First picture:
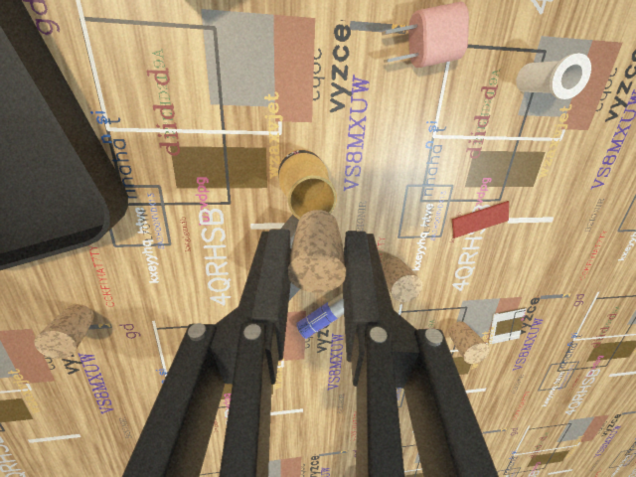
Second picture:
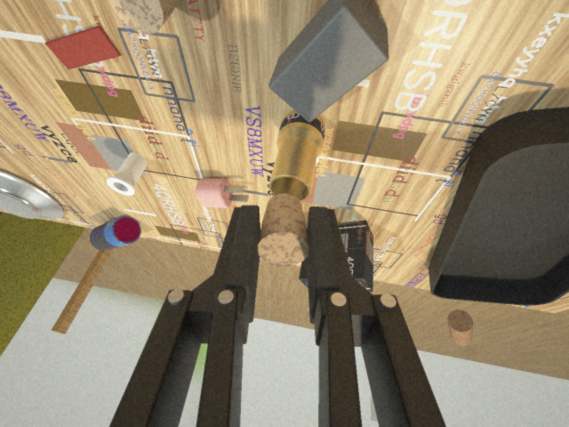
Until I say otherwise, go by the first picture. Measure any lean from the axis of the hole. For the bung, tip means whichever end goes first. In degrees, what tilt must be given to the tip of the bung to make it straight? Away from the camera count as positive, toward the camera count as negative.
+11°

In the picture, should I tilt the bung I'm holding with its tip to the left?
Yes

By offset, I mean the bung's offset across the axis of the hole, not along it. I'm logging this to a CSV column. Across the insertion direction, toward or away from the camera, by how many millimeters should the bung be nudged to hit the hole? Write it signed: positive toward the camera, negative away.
6.0

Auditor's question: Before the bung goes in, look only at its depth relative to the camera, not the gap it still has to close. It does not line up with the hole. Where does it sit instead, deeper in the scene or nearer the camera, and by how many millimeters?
Deeper in the scene, 6.0 mm
